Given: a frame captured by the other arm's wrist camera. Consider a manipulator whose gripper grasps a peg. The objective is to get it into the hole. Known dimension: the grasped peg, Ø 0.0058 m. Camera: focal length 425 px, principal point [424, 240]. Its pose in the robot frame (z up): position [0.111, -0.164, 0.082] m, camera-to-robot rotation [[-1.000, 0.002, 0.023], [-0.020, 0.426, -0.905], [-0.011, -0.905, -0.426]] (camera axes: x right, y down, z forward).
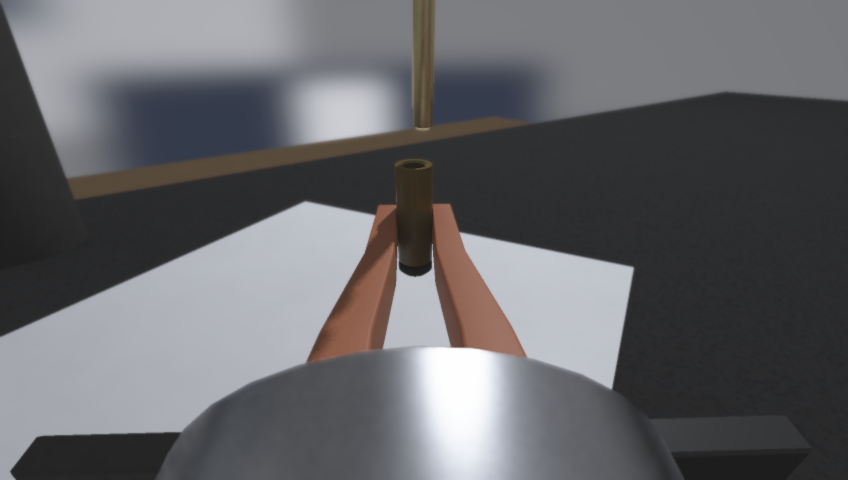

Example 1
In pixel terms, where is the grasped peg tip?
[422, 128]

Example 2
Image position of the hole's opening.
[413, 164]

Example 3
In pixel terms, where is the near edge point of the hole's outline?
[413, 167]

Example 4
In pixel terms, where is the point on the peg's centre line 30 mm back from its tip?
[423, 12]

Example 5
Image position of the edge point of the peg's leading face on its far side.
[422, 126]

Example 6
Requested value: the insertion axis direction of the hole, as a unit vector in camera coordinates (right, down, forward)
[0.01, 0.89, 0.45]

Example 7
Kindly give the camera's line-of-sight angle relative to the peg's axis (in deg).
74°

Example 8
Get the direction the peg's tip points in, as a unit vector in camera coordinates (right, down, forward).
[-0.01, 0.86, 0.51]

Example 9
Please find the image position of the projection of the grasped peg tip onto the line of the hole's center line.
[413, 134]

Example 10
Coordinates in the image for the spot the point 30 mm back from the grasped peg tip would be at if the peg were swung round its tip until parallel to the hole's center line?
[421, 12]

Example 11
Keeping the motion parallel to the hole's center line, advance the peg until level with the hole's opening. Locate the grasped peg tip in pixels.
[422, 156]

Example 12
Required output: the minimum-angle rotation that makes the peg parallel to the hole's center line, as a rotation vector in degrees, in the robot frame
[4, 1, 0]

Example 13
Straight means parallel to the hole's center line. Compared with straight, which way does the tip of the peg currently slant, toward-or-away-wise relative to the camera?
Away from the camera

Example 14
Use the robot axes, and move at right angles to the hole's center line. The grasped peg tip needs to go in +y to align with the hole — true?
yes

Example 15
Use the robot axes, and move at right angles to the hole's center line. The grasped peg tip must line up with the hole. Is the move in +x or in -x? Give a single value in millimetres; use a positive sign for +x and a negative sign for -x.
3

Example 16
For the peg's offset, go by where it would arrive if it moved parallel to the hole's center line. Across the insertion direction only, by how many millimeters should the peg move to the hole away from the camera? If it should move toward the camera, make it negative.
-8 mm

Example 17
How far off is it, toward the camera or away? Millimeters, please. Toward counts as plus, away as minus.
-8 mm

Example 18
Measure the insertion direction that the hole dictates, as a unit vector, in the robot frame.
[0.00, -0.03, -1.00]
